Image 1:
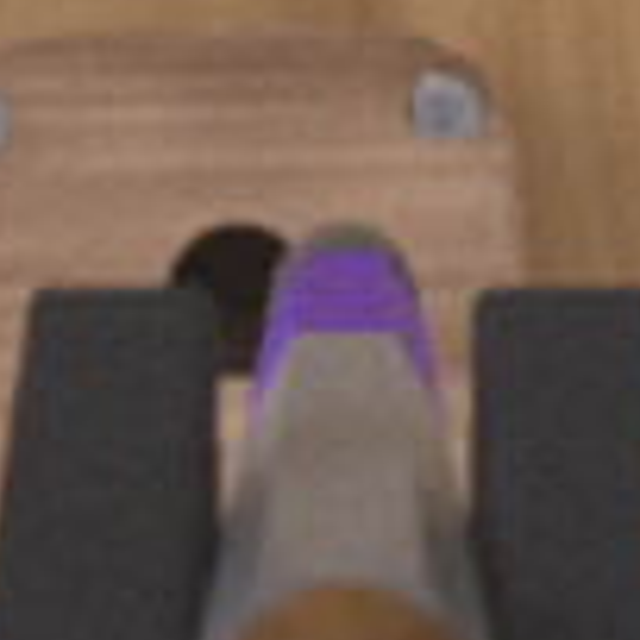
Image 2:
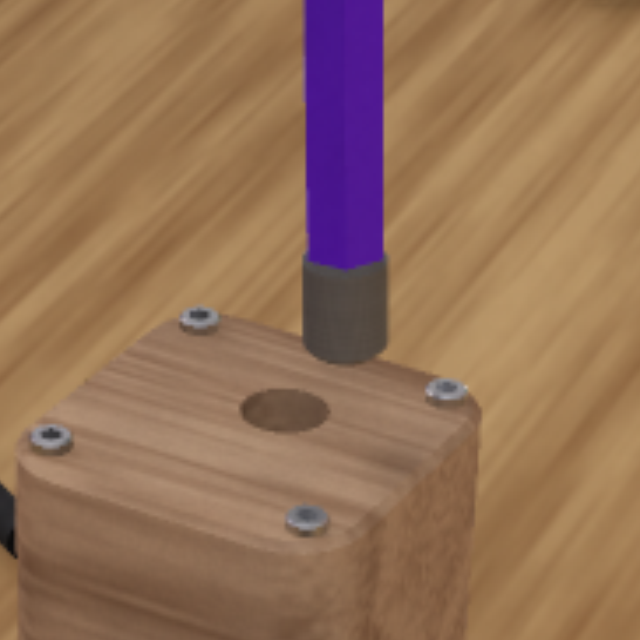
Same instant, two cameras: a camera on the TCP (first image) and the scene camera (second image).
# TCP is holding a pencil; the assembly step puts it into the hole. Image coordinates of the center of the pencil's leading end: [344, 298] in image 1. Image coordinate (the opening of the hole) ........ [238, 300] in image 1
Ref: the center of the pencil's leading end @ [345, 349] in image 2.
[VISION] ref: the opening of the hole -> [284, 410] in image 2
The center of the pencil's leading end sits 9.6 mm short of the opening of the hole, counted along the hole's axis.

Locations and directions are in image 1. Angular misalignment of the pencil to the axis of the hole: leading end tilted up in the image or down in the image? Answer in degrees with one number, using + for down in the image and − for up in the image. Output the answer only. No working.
-1
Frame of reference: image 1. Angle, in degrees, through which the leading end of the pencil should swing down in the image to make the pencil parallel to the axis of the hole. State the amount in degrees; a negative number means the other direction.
1
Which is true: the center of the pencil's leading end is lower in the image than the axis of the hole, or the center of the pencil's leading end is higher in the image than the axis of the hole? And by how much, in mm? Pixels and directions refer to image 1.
higher, 1.2 mm
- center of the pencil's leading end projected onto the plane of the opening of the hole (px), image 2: [342, 423]
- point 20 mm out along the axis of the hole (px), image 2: [289, 254]
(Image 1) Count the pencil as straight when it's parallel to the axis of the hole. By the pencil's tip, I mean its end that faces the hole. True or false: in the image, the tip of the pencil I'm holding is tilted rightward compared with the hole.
True
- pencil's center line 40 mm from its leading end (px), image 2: [343, 17]
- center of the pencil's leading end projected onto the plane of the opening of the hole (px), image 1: [338, 282]
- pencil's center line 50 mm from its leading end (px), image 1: [344, 430]
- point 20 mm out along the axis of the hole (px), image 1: [239, 337]
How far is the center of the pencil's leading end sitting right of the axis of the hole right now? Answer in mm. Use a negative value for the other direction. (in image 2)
6.7
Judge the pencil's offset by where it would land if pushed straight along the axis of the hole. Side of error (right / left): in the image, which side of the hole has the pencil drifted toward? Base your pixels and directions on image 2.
Right
